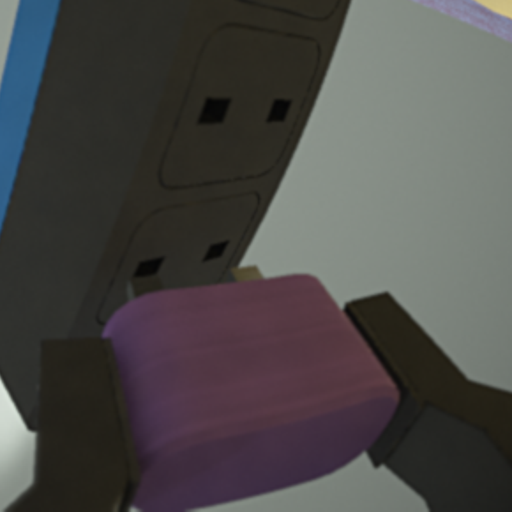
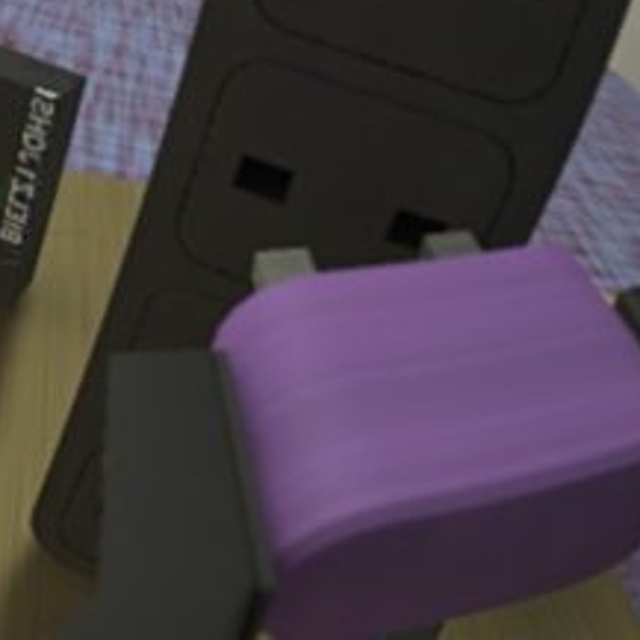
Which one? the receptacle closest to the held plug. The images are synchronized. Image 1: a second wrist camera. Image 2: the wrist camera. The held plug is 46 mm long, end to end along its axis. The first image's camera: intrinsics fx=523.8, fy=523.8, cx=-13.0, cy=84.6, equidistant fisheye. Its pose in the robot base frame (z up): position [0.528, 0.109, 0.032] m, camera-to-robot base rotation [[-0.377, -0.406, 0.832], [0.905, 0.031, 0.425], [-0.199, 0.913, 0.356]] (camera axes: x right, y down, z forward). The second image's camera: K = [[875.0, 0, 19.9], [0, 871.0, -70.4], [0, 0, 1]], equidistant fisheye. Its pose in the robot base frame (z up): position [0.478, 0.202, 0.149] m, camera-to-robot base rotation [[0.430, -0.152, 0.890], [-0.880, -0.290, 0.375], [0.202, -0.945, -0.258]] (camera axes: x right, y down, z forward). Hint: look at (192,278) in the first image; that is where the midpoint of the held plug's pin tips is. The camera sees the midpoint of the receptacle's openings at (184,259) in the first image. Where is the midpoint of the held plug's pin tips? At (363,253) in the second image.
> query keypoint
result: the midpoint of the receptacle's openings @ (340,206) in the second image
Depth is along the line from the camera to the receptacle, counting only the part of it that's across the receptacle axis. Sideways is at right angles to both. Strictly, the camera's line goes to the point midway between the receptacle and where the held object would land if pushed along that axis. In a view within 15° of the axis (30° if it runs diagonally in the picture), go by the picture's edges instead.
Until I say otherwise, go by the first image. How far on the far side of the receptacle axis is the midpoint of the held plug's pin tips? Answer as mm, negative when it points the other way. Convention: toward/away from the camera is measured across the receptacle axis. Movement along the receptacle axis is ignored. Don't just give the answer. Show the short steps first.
The first image: tip at (192,278), receptacle at (184,259)
The second image: tip at (363,253), receptacle at (340,206)
Let g be the gap along the axis, d the offset away from the first image's camera, and s the offset downward in the first image
s ≈ 1.5 mm
In the first image it looks 4.2 mm out along the axis: 0.89 g + 0.46 d = 4.2
In the second image it looks 5.1 mm out along the axis: 0.45 g - 0.64 d - 0.62 s = 5.1
Solving: g = 7.0 mm, d = -4.5 mm
Answer: -4.5
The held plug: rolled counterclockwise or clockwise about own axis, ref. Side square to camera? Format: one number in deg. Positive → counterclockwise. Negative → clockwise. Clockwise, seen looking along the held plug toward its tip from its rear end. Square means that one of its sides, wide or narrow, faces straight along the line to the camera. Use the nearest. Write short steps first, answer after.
Across its tip, its midline runs from (127,284) to (253,271)
Square to the camera, that would run from (131,308) to (252,246)
So it's rolled about 29° clockwise
Answer: -29
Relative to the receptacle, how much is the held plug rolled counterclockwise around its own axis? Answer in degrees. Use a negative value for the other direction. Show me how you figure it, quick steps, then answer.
Across its tip, its midline runs from (127,284) to (253,271)
Matched to the receptacle, that would run from (130,272) to (248,282)
So it's rolled about 13° counterclockwise
Answer: 13
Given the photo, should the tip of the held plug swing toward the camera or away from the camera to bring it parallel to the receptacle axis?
toward
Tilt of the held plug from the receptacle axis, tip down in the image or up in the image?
up
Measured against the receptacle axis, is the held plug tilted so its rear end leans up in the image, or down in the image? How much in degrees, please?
down, 12°
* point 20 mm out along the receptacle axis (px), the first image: (242,318)
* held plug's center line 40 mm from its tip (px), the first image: (261,431)
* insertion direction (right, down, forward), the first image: [-0.38, -0.41, 0.83]
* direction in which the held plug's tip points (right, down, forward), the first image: [0.03, -0.31, 0.95]
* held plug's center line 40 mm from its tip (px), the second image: (476,508)
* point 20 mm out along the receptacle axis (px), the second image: (320,284)
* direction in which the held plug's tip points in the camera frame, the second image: [0.03, -0.31, 0.95]
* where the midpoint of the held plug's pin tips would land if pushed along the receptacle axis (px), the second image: (367,227)
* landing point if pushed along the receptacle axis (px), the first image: (172,257)
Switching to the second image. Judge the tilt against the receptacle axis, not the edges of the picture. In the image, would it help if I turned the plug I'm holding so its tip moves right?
Yes
